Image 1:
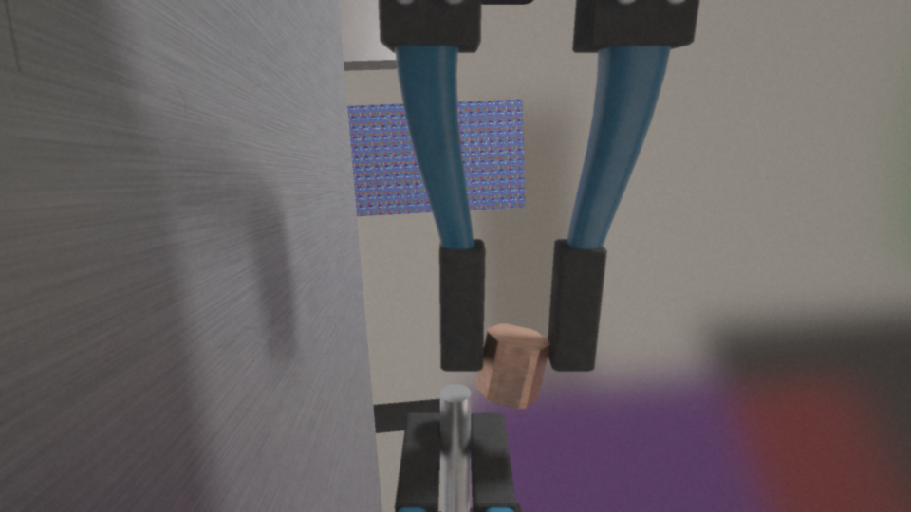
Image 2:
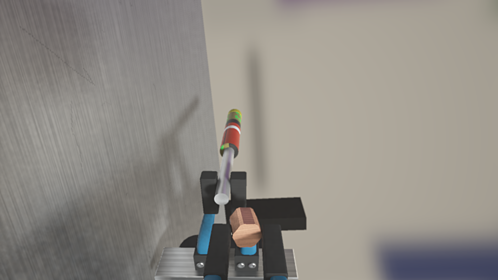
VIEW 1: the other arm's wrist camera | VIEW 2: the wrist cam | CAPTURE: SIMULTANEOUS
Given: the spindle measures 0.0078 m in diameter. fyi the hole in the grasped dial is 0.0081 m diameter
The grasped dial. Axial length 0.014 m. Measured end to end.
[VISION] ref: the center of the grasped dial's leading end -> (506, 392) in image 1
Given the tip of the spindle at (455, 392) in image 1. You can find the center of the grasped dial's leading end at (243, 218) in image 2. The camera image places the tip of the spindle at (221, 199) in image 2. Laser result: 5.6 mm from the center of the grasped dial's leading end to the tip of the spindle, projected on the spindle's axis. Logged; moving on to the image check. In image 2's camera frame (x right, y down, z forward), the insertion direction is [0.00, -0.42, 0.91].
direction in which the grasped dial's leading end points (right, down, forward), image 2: [-0.18, -0.32, 0.93]

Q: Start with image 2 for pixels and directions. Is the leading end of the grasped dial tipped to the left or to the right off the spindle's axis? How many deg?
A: left, 10 degrees

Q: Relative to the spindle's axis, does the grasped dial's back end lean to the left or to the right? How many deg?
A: right, 10 degrees

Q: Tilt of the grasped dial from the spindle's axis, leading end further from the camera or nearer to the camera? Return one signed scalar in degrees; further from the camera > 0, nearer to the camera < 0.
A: 7

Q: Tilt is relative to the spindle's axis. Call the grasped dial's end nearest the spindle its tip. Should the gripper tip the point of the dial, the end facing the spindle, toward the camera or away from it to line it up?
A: Toward the camera

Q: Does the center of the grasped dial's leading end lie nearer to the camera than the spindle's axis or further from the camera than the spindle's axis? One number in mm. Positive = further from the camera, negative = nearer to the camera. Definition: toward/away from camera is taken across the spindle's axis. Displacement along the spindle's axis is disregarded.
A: 7

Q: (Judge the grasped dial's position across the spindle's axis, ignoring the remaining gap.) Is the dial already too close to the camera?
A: No
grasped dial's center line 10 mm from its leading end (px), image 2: (246, 230)
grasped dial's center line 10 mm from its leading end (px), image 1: (515, 352)
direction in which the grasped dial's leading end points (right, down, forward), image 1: [-0.18, 0.96, 0.21]
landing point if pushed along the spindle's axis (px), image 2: (243, 211)
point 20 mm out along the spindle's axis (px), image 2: (217, 226)
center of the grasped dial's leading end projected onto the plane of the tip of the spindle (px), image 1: (505, 412)

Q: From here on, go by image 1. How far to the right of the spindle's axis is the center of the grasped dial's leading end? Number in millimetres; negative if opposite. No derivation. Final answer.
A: 12

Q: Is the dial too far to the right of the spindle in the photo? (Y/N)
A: Y
